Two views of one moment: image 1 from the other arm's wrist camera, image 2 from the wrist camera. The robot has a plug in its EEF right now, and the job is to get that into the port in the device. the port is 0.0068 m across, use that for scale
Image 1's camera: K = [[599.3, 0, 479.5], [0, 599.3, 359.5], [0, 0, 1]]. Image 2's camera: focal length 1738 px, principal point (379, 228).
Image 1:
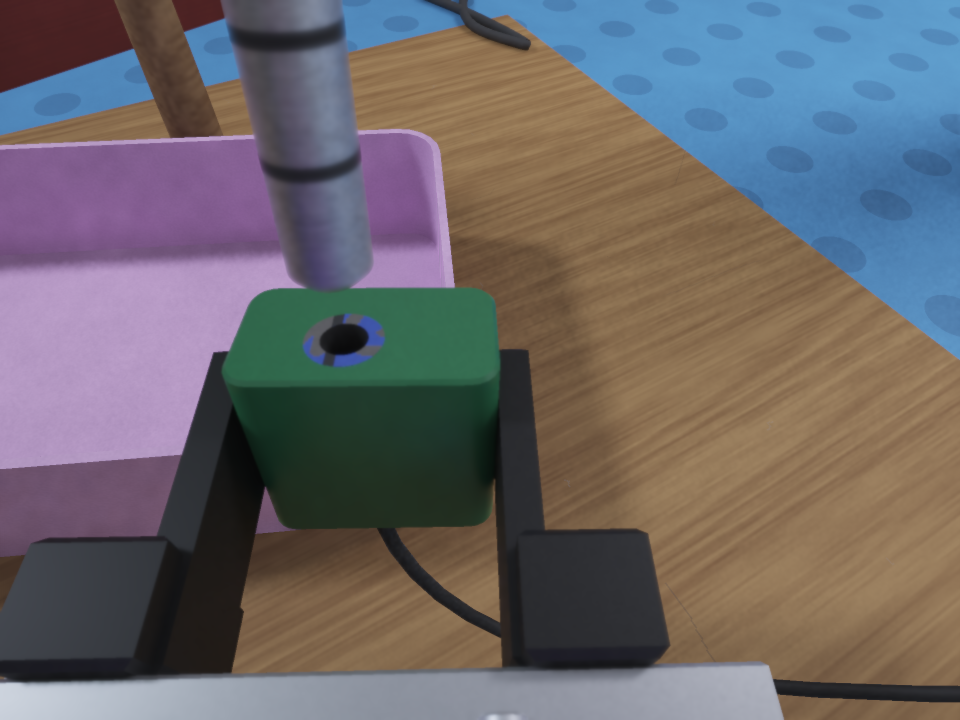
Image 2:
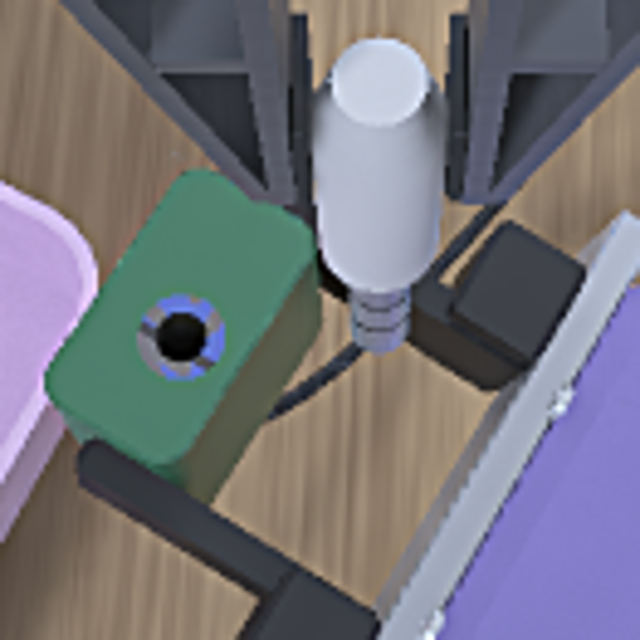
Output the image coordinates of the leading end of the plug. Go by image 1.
(332, 274)
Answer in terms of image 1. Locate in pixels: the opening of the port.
(344, 339)
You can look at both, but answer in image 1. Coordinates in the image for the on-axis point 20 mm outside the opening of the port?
(320, 208)
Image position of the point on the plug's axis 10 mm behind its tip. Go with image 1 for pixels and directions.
(309, 146)
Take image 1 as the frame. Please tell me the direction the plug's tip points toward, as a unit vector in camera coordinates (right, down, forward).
[-0.02, 0.73, 0.68]
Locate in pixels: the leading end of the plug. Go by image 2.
(379, 328)
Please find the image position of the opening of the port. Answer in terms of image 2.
(181, 337)
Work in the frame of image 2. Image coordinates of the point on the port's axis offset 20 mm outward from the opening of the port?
(163, 288)
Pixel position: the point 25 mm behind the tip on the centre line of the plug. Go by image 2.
(379, 253)
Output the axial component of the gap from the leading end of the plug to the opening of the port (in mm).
28.2
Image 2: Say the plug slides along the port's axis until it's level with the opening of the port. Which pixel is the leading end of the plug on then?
(379, 393)
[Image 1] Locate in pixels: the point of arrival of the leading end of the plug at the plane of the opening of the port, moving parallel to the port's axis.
(372, 491)
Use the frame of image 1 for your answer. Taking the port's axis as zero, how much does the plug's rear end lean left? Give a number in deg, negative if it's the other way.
-0.1
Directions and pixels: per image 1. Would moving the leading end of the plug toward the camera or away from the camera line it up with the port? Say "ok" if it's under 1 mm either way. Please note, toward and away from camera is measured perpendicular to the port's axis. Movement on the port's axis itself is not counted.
Away
